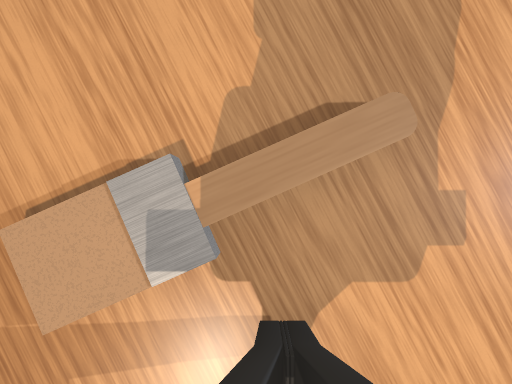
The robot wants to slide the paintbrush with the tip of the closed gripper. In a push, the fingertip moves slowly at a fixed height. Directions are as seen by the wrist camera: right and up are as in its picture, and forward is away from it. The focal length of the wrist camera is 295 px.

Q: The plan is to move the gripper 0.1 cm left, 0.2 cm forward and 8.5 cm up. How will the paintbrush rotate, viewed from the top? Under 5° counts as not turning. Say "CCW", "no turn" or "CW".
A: CCW
